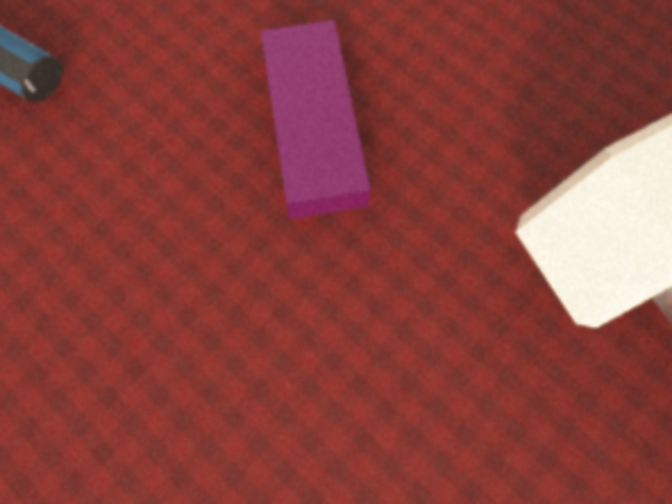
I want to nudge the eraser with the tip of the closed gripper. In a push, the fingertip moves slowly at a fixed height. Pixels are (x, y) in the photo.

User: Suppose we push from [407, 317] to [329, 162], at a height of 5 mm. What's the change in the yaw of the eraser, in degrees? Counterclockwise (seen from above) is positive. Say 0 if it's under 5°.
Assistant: 0
